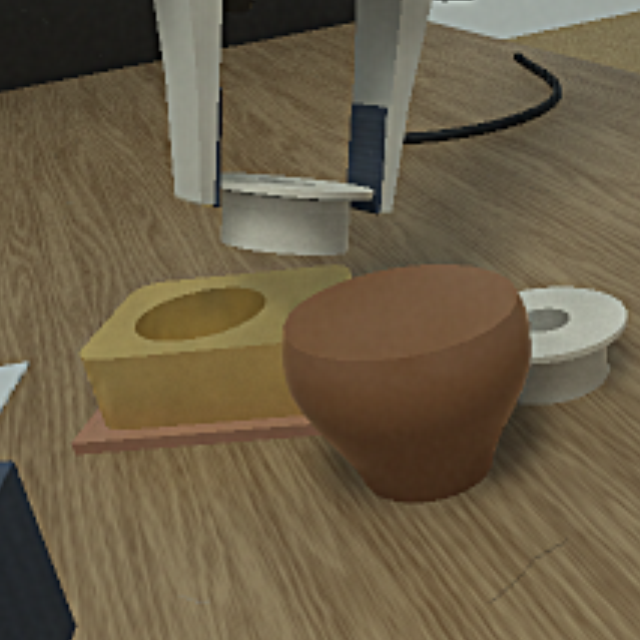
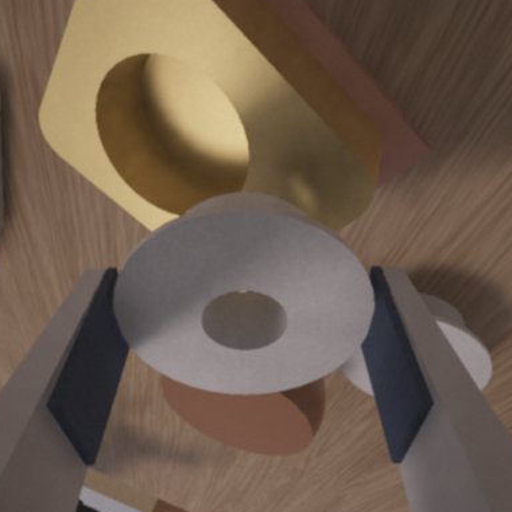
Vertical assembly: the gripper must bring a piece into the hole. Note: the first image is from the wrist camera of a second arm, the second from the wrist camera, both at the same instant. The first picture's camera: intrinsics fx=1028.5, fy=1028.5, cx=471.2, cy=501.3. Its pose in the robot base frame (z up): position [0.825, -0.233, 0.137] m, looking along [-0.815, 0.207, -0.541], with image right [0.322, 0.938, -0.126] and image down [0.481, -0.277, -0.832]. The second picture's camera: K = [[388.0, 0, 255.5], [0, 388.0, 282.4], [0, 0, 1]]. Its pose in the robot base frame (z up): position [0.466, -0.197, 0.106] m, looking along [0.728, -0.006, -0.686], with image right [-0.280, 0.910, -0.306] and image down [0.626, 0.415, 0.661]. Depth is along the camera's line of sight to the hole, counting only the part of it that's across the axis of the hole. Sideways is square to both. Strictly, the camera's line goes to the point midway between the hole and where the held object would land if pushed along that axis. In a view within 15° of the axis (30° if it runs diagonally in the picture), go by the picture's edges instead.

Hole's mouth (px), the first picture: x=200, y=313
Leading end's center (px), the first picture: x=285, y=245
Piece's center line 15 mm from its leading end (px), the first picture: x=287, y=192
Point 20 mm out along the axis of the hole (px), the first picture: x=182, y=249
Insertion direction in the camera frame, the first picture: [0.13, 0.83, 0.54]
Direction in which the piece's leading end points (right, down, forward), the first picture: [-0.10, 0.93, 0.34]
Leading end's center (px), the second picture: x=245, y=264
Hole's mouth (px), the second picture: x=170, y=146
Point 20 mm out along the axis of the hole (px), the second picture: x=125, y=187
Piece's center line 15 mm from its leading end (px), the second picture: x=244, y=312
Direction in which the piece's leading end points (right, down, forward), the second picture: [-0.01, -0.66, 0.75]
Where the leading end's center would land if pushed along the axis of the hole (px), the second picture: x=267, y=223
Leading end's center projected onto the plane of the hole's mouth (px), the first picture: x=297, y=300
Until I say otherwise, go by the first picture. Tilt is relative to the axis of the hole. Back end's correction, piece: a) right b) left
b
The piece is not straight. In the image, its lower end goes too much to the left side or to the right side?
left
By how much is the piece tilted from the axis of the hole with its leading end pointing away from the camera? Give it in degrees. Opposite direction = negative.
-9
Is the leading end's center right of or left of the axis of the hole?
Right
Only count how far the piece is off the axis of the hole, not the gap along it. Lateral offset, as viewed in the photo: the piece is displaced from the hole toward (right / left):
Right
